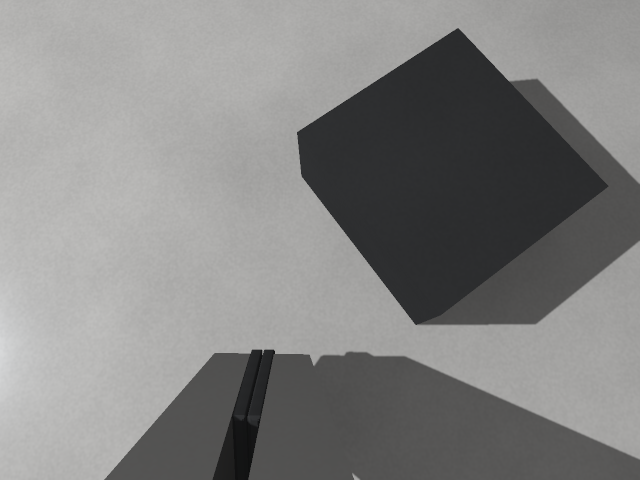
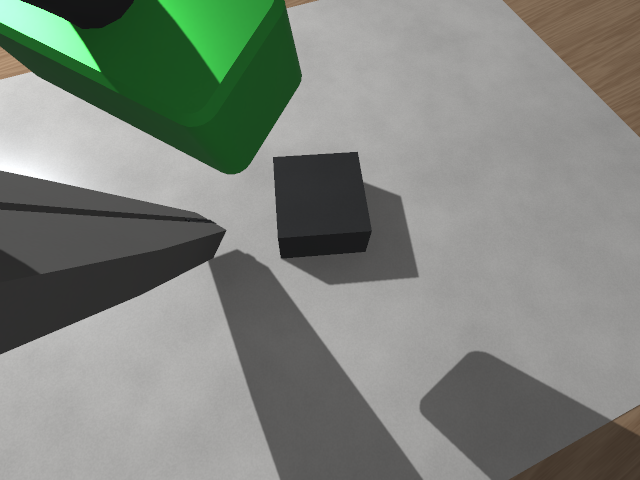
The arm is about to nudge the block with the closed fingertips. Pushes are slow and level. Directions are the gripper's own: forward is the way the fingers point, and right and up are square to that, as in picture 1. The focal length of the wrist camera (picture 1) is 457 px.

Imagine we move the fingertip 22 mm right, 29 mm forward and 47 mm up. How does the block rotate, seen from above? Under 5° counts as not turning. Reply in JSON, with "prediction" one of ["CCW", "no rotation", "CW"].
{"prediction": "CW"}

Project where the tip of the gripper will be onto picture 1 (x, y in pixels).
[382, 109]

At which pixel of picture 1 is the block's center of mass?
[436, 180]

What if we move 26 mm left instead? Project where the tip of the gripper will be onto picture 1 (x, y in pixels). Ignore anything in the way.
[117, 379]
